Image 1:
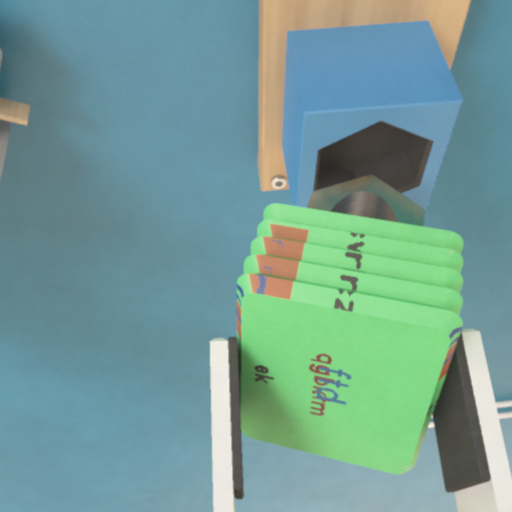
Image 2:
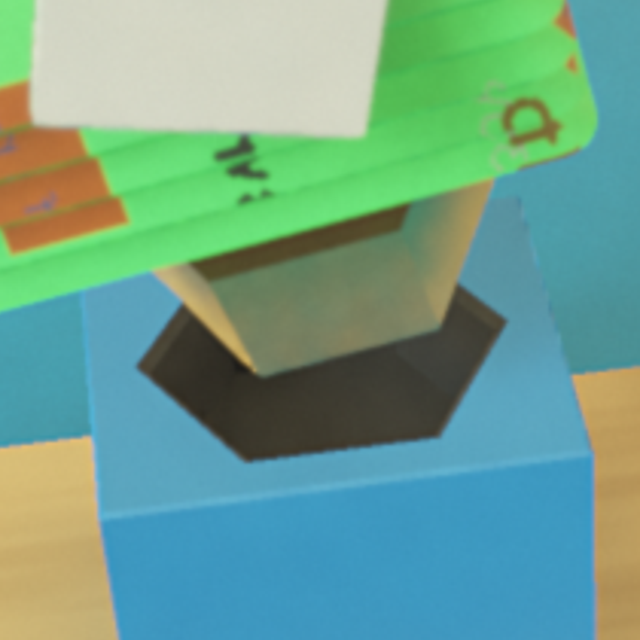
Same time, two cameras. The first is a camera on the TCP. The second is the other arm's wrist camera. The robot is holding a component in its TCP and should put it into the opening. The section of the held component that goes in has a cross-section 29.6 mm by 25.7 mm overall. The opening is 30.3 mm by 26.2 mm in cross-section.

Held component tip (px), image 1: [363, 222]
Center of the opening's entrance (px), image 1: [370, 168]
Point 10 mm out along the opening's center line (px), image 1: [379, 198]
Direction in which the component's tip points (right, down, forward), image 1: [0.28, -0.63, 0.72]
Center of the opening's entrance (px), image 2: [323, 343]
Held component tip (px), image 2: [326, 226]
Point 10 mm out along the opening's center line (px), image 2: [315, 252]
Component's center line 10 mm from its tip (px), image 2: [296, 160]
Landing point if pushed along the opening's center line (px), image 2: [338, 379]
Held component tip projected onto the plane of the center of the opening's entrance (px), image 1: [351, 172]

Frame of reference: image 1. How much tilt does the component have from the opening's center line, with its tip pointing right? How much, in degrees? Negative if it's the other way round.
15

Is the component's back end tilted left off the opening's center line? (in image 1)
Yes

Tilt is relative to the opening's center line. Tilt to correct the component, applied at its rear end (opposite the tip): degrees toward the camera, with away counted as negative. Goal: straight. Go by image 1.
-18°

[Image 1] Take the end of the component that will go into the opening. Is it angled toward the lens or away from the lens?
Away from the lens

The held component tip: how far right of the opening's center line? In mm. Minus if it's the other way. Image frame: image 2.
1
